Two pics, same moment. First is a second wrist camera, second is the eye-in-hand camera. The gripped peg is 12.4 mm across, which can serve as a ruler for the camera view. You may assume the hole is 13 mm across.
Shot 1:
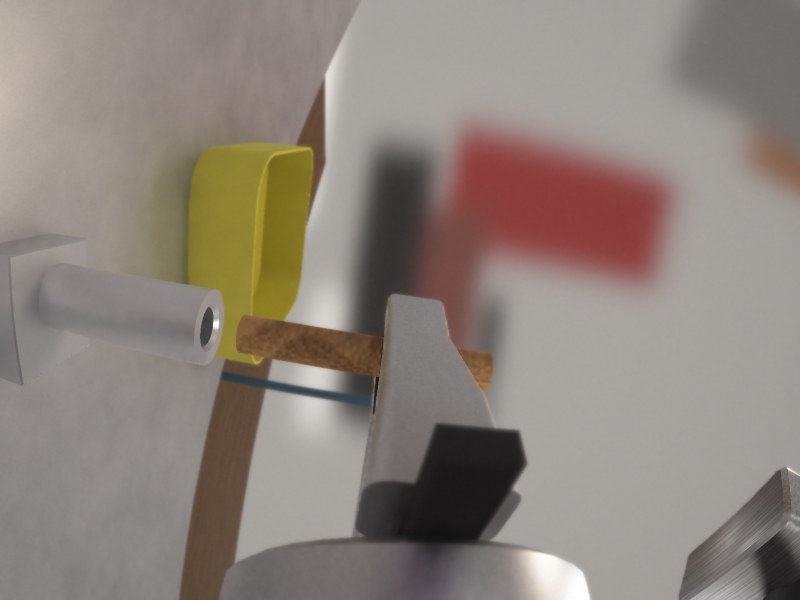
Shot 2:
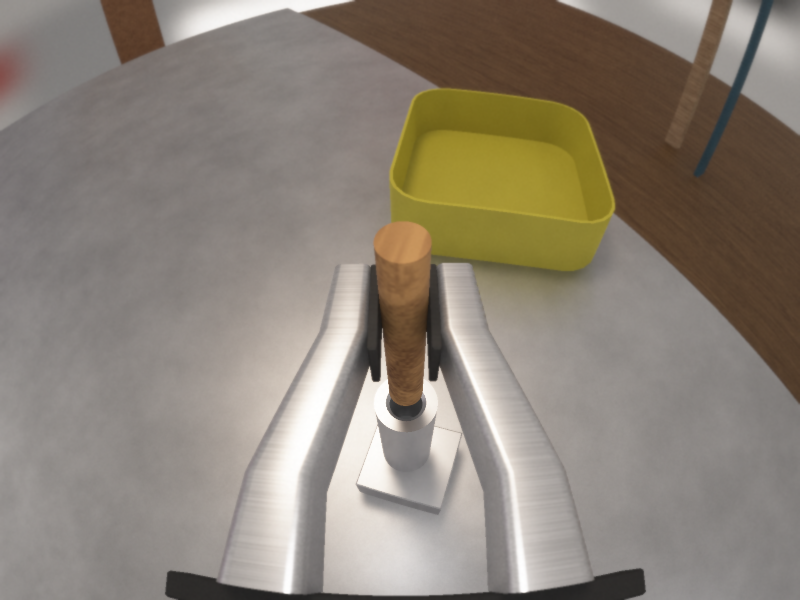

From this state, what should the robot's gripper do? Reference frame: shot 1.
It's lined up and straight, so push it straight in.
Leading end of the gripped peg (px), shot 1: (242, 333)
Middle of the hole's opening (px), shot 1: (210, 327)
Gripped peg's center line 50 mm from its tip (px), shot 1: (398, 359)
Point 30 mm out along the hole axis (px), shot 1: (298, 343)
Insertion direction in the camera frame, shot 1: [-0.99, -0.15, -0.05]
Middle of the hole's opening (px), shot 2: (406, 402)
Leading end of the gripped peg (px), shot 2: (405, 390)
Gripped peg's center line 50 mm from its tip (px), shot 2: (404, 315)
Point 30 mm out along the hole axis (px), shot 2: (405, 367)
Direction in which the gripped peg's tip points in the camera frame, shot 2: [0.02, 0.59, 0.81]
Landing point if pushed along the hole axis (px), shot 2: (406, 402)
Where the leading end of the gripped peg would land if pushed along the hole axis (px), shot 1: (210, 327)
